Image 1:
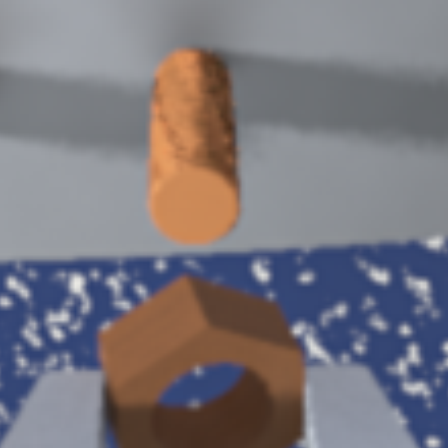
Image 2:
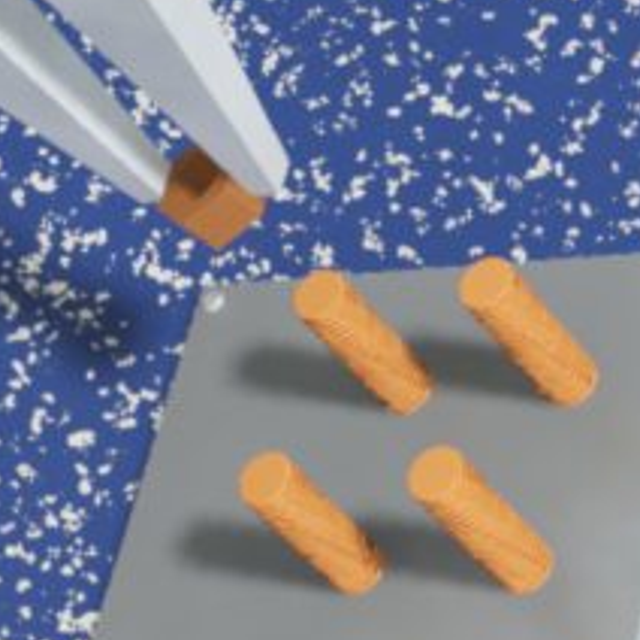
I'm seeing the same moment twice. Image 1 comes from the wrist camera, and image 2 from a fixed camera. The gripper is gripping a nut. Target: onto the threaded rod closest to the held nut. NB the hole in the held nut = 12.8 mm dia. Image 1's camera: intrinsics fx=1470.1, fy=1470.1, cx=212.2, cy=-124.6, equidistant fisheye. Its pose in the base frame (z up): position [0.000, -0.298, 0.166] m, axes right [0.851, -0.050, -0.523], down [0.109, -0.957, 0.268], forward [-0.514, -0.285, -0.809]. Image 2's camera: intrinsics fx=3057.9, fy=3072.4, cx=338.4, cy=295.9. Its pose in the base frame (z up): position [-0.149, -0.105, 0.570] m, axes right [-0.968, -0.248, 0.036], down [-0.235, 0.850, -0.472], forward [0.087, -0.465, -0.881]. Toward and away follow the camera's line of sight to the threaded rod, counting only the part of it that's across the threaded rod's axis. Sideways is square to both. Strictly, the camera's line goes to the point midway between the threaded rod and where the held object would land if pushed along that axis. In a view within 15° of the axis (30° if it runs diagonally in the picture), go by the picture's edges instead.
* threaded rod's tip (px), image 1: [194, 207]
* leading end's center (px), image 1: [190, 358]
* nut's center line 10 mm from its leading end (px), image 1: [213, 413]
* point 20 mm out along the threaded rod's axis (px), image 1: [196, 292]
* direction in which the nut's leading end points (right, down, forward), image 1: [-0.24, -0.28, 0.93]
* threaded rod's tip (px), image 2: [317, 293]
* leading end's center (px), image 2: [234, 202]
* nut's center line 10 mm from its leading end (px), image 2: [199, 175]
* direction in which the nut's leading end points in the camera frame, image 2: [0.66, 0.51, 0.55]
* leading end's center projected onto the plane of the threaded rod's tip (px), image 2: [320, 293]
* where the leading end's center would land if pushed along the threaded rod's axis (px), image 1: [189, 207]

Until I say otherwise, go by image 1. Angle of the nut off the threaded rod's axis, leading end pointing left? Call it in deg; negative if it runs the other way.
+13

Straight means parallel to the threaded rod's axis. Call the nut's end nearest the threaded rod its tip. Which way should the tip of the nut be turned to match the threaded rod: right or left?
Right

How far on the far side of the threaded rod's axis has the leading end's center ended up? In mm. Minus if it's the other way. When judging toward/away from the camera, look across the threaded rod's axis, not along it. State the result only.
0.0

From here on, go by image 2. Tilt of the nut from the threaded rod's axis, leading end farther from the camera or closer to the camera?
closer
